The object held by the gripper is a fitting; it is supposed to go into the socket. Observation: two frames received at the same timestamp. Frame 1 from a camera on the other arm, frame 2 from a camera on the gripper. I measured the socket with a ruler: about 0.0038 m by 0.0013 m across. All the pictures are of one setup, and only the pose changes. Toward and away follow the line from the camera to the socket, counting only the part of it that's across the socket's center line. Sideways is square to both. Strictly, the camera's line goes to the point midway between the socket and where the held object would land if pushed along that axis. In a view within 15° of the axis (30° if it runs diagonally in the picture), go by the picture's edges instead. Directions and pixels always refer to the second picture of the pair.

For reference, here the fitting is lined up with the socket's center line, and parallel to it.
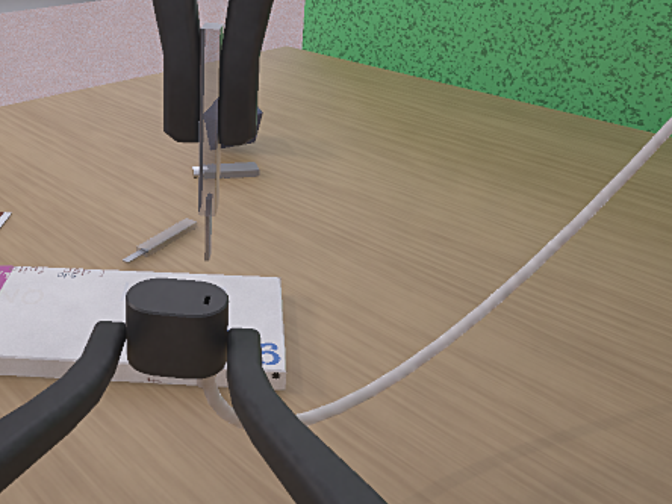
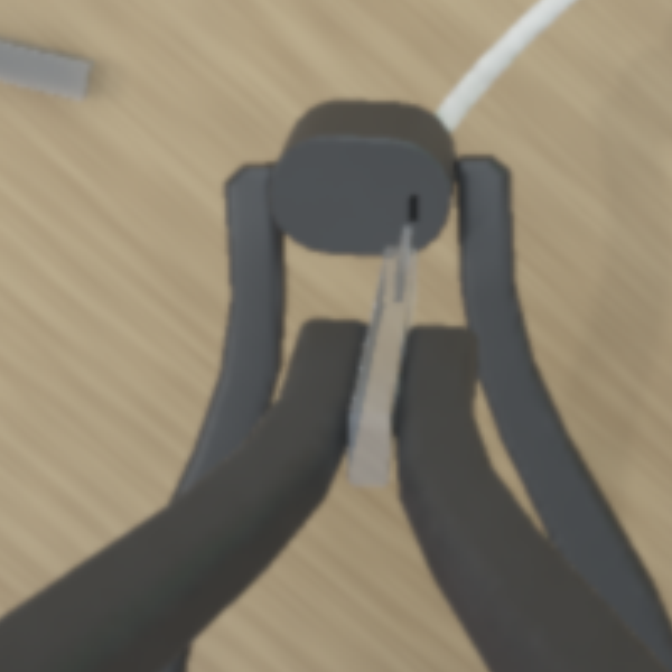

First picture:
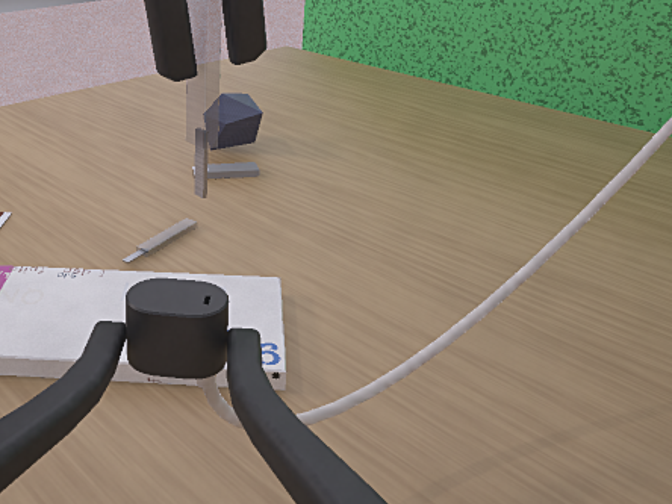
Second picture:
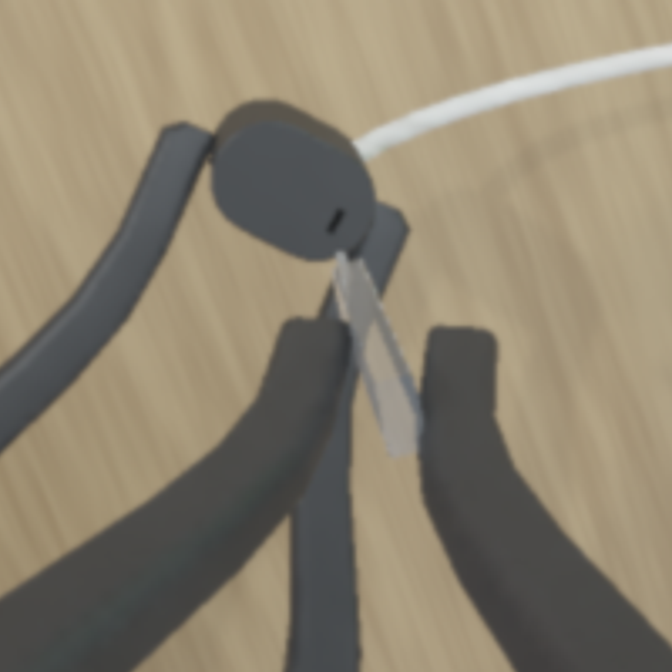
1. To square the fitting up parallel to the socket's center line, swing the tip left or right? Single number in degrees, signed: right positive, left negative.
1
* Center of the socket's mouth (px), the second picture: (335, 221)

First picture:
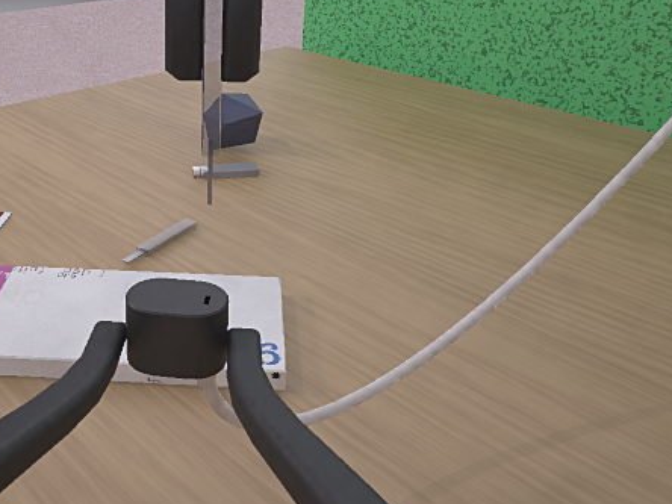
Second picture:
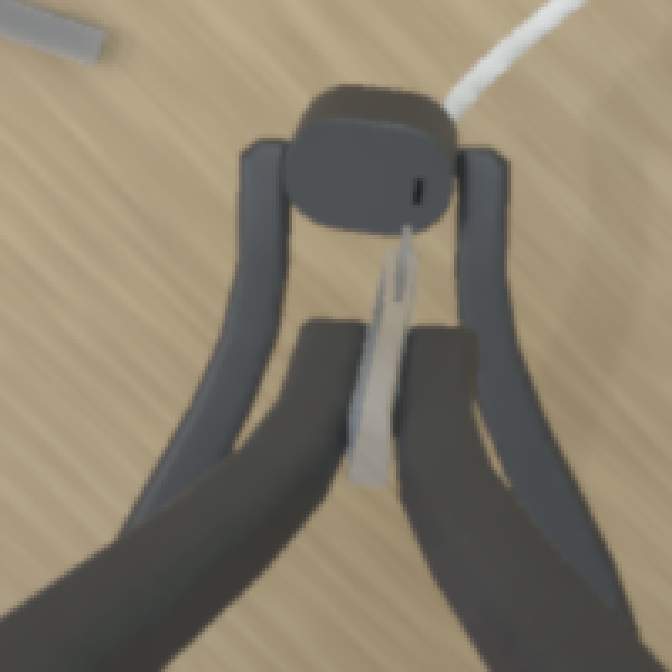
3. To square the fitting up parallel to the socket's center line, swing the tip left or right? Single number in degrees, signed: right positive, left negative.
0
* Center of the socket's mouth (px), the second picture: (418, 192)

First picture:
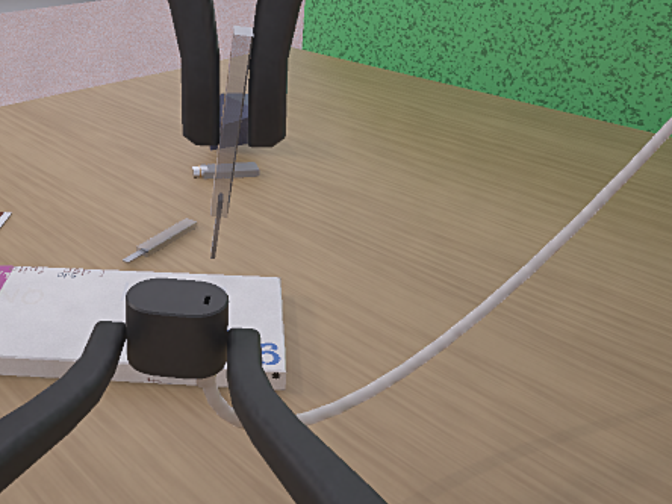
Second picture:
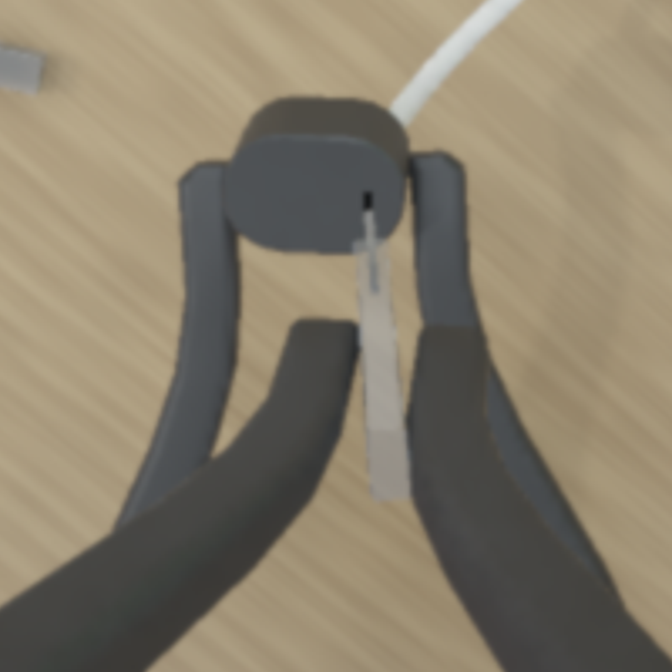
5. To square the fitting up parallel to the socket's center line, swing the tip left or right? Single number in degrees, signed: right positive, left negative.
6
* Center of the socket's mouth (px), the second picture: (367, 205)

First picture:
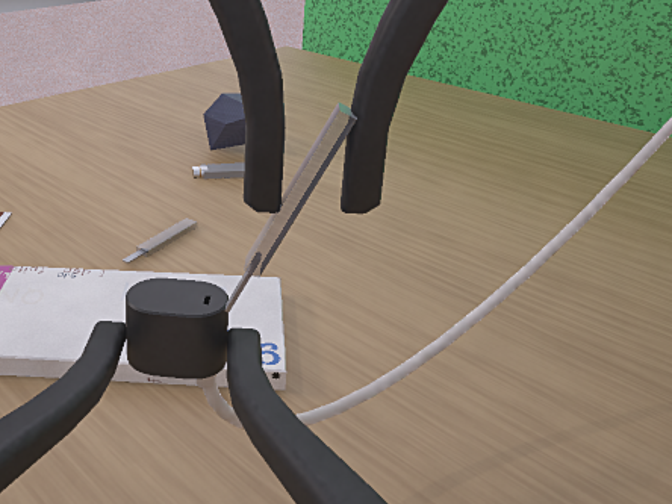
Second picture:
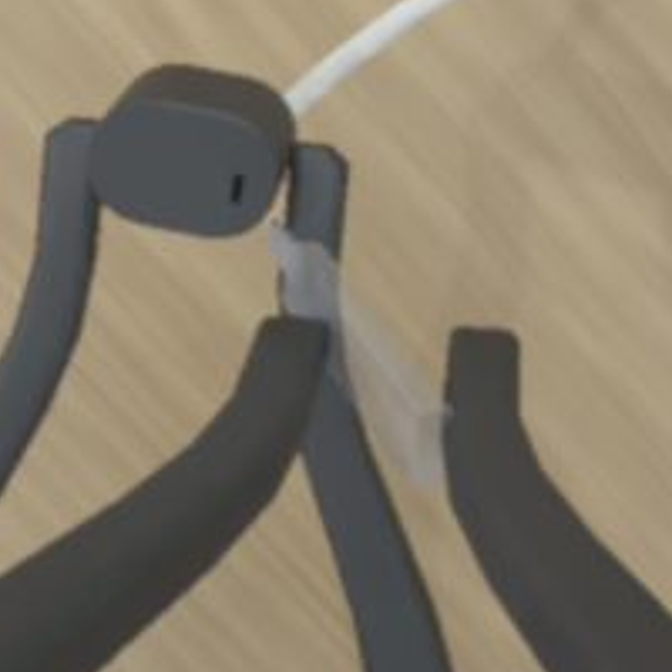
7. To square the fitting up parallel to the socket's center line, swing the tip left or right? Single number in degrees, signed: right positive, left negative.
25
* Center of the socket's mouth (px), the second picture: (237, 189)

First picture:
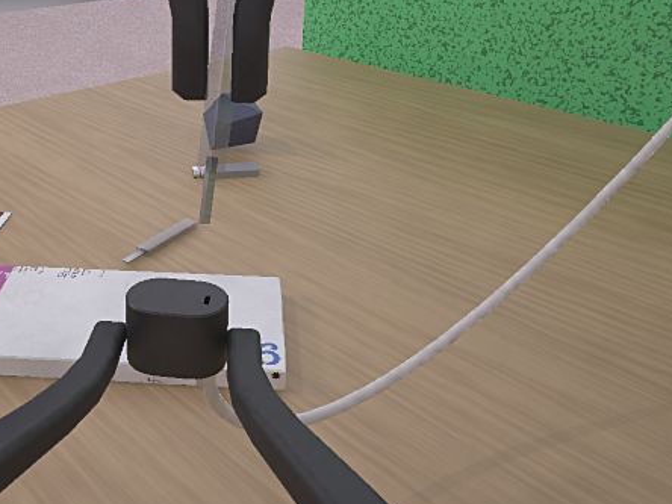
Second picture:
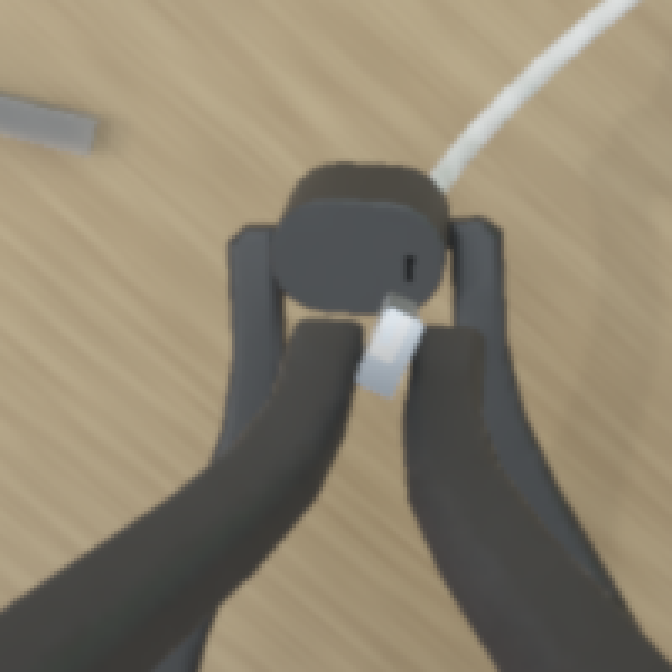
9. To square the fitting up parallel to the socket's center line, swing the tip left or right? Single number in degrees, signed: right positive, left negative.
1
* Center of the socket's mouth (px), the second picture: (409, 269)
